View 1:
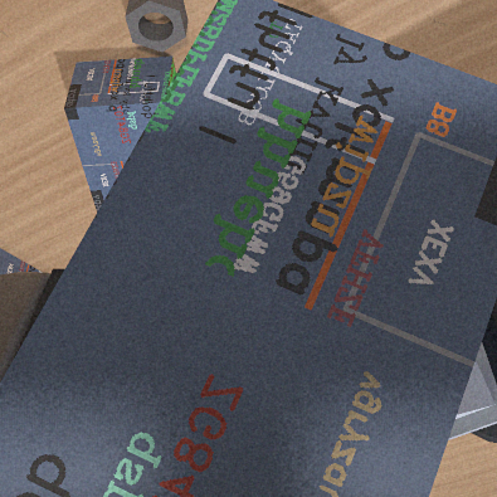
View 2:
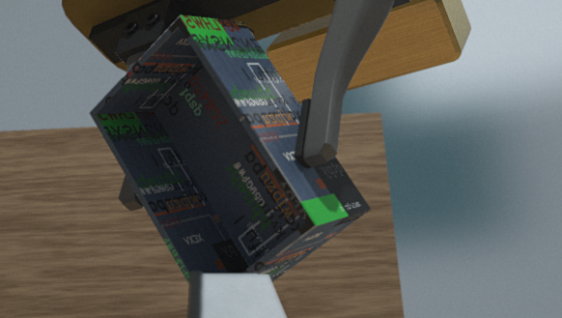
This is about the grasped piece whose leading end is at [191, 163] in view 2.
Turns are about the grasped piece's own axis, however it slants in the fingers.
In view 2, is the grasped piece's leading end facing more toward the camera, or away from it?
Toward

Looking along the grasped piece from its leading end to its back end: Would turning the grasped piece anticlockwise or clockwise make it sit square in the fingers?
Clockwise
